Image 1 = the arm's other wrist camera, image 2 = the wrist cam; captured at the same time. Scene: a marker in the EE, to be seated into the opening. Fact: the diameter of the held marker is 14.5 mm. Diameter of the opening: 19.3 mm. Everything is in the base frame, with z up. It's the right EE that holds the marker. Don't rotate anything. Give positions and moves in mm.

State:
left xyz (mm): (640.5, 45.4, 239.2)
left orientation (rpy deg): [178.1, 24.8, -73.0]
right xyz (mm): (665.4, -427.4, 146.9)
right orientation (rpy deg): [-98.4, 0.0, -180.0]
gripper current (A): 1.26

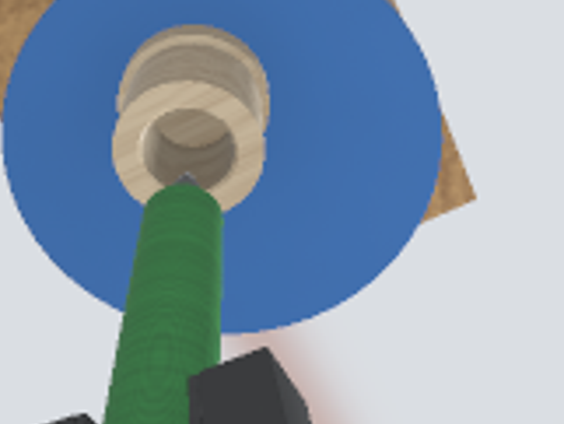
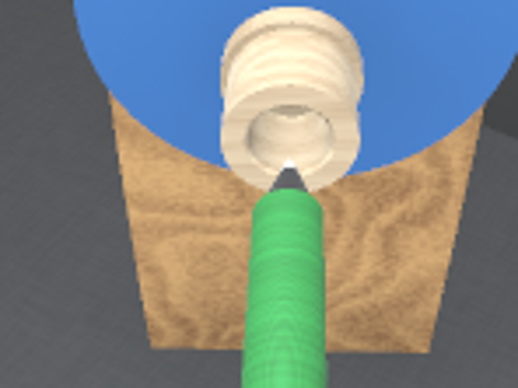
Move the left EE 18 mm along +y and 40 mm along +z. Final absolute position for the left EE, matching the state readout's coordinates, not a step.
(640.5, 63.4, 279.2)

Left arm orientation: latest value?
[178.1, 24.8, -73.0]
